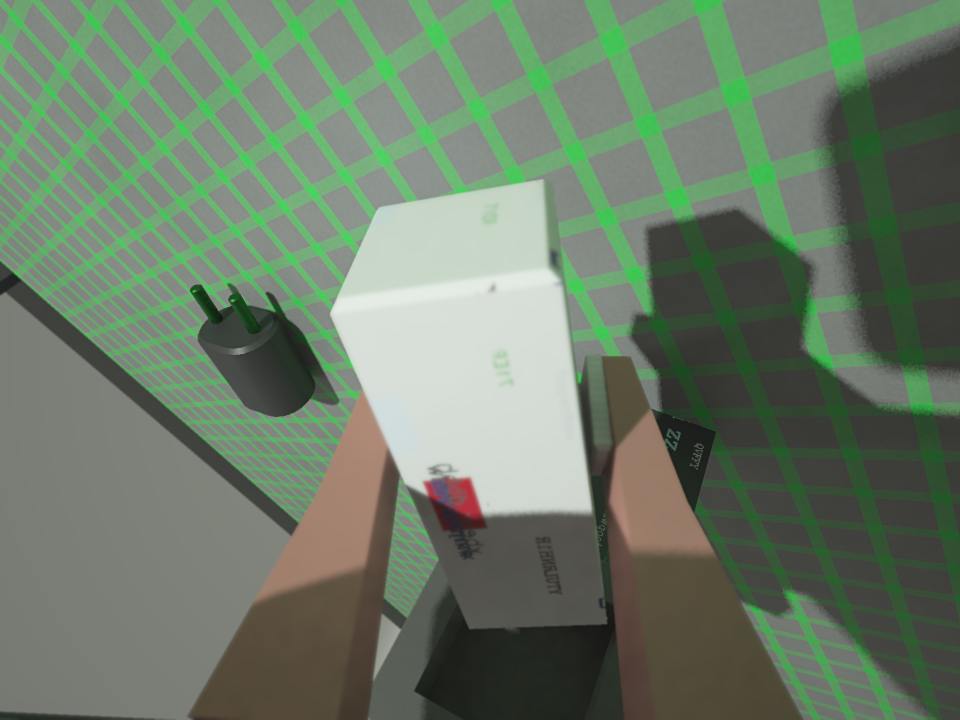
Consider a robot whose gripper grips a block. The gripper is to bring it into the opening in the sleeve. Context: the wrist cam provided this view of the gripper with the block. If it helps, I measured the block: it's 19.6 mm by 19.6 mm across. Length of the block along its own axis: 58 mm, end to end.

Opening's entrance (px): [523, 649]
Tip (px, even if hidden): [536, 566]
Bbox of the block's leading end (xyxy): [477, 514, 600, 625]
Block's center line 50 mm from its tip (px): [468, 303]
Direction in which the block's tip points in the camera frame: [0.20, 0.76, 0.62]
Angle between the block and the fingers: 101 degrees
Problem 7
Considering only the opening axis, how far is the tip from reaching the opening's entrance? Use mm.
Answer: Hard to tell from nearly end-on: roughly 6 to 18 mm. A side view would settle it.
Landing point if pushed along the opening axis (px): [531, 599]
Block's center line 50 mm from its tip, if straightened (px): [569, 363]
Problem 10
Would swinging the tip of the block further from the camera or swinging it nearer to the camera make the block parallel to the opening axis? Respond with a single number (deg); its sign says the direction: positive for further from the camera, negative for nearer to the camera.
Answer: 9
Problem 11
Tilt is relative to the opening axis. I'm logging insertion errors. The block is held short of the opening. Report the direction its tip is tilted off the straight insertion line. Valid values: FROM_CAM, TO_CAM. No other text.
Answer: TO_CAM
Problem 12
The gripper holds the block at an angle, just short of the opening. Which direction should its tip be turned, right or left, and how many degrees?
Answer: Left, 13 degrees
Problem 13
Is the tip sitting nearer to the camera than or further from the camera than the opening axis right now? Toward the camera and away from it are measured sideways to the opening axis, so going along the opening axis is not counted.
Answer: Further
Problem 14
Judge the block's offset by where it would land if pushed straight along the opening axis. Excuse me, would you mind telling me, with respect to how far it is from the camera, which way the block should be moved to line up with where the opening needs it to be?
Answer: Nearer the camera
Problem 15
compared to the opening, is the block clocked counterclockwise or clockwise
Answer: counterclockwise
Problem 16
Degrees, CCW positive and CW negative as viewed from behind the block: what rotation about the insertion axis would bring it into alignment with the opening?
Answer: -24°
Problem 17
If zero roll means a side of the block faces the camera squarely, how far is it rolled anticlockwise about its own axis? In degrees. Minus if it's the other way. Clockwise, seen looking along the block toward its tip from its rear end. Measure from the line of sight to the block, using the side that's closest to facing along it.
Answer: -12
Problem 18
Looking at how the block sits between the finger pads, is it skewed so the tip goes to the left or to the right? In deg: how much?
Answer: Right, 11 degrees
